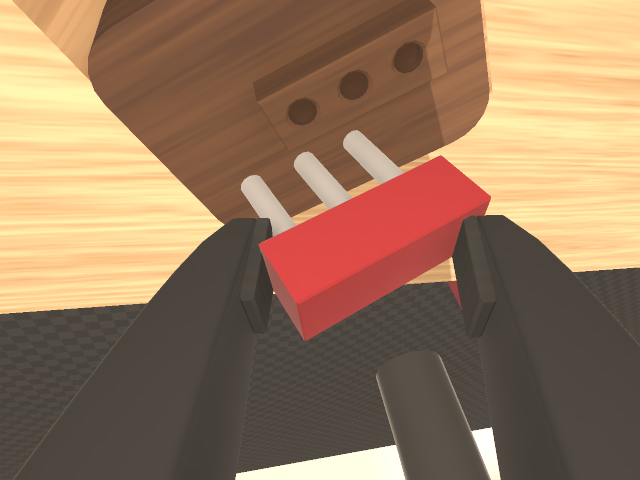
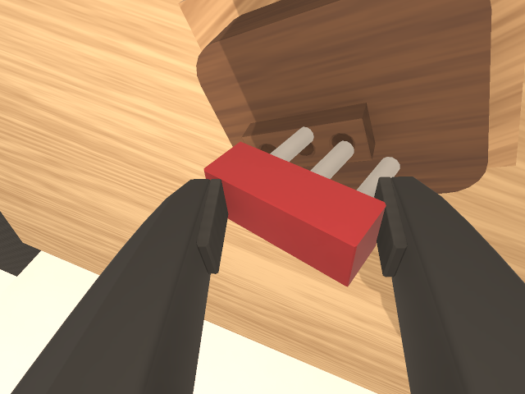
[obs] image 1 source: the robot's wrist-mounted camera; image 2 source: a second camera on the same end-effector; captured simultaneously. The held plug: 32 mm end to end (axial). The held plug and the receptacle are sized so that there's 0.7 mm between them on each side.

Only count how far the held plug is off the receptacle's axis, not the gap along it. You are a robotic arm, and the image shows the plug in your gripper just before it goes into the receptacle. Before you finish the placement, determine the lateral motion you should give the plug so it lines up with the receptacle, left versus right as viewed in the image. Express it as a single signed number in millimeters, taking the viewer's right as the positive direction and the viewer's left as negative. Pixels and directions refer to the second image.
-11 mm
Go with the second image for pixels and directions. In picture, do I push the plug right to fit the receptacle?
No
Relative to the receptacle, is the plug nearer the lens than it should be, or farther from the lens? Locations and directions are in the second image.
Nearer
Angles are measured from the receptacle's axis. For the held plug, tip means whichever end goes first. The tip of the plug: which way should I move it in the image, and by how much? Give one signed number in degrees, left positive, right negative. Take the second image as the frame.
19°
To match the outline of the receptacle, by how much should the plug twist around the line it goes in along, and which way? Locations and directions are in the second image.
Anticlockwise, 19°.
